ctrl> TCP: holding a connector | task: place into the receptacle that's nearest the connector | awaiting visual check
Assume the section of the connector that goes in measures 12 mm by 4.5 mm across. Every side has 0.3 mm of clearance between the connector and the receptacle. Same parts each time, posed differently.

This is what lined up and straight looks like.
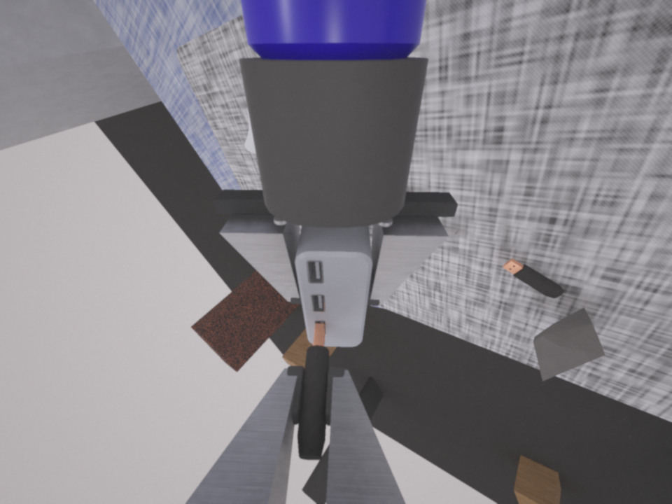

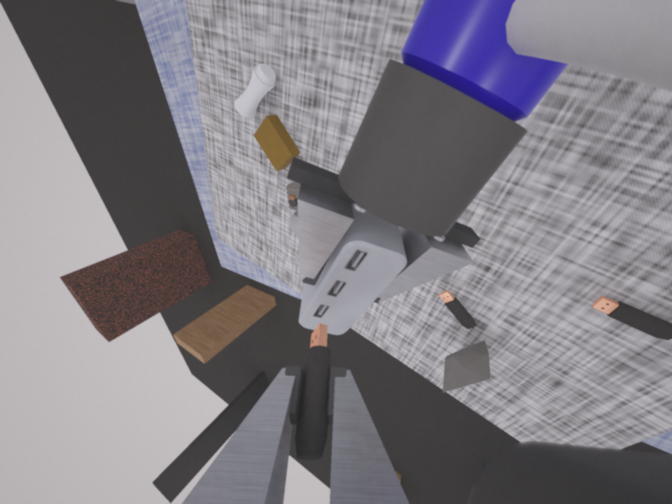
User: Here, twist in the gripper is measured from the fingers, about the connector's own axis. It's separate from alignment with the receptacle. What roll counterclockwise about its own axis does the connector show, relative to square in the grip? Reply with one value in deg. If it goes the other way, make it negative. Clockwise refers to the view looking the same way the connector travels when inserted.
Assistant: -23
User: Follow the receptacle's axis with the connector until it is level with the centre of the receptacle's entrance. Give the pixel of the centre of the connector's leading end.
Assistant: x=321, y=311
